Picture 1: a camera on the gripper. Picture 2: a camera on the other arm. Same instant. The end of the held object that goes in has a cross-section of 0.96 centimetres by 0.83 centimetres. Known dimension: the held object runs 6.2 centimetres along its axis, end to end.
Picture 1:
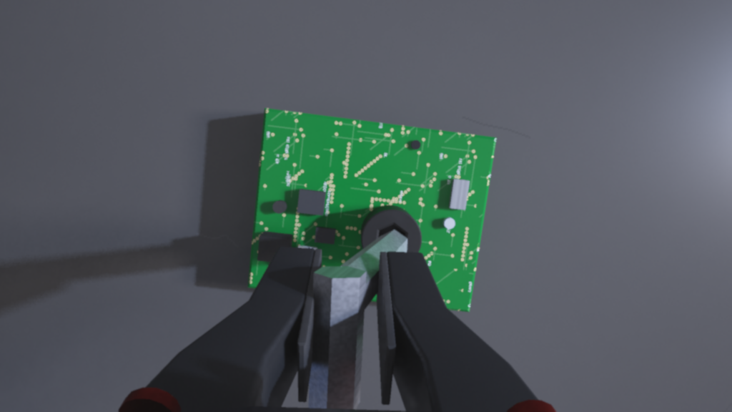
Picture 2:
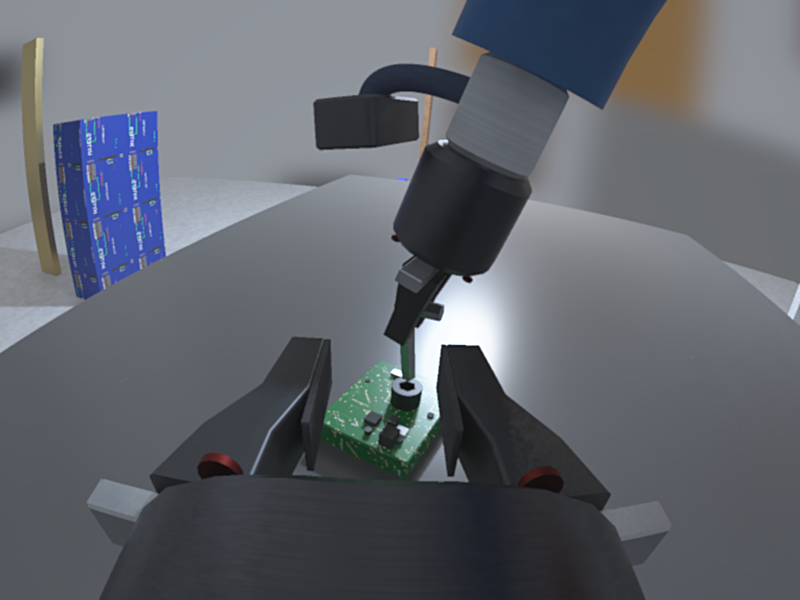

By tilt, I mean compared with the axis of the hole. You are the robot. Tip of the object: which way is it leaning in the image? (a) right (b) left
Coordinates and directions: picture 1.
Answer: a
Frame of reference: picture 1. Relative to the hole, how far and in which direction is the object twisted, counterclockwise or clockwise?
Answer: It's twisted 4° counterclockwise.
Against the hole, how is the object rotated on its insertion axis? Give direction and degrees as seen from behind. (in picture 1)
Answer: Anticlockwise 4°
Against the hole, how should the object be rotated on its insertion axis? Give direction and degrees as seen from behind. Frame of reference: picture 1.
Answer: Clockwise 4°
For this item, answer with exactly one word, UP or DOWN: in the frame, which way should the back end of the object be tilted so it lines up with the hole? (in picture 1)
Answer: DOWN
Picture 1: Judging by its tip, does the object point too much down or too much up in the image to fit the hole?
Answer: down
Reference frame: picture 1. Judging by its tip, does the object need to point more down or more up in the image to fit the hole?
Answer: up
